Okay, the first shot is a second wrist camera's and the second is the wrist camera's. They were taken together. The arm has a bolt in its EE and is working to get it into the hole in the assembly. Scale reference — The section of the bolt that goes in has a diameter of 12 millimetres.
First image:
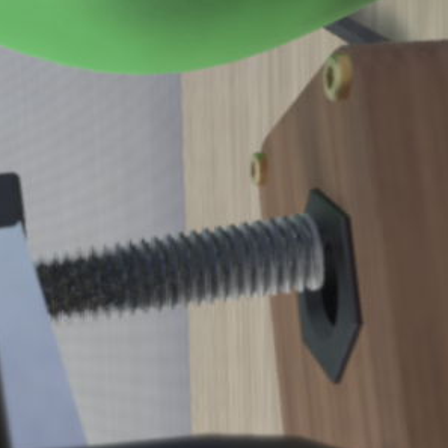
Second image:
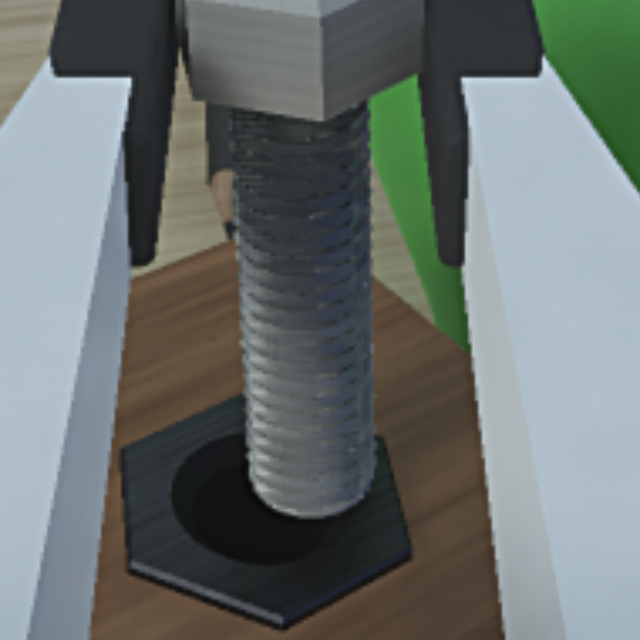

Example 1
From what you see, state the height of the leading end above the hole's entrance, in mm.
0.7
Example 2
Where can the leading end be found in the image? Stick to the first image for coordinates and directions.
[312, 250]
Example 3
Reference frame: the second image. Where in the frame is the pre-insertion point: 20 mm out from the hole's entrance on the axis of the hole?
[277, 323]
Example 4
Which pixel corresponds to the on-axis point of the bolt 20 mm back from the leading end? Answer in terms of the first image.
[179, 270]
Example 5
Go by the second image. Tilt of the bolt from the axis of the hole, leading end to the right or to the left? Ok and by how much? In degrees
5.8 deg right
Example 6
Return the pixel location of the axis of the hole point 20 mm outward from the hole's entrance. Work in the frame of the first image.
[185, 291]
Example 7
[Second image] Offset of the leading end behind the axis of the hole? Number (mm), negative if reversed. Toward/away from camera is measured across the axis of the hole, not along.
2.7
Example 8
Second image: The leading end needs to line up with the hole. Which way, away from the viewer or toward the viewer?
toward
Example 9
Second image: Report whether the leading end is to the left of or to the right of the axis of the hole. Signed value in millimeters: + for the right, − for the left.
4.4
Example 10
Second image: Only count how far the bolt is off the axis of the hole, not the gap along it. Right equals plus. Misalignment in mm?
4.4 mm
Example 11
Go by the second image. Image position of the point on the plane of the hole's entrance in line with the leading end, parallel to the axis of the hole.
[311, 479]
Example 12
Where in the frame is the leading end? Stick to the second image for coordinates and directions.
[312, 473]
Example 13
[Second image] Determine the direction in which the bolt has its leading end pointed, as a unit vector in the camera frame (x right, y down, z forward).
[0.03, 0.88, 0.47]
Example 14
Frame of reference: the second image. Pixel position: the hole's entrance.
[262, 495]
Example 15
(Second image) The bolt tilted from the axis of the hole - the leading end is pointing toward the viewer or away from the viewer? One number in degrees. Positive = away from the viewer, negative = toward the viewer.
1.5
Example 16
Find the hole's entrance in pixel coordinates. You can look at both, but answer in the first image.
[319, 284]
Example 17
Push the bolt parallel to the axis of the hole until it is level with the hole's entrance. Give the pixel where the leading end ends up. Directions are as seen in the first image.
[317, 250]
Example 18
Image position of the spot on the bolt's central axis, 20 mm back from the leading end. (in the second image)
[306, 305]
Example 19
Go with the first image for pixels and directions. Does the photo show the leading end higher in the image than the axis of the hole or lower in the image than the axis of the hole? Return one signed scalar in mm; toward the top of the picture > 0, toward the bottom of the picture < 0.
5.1
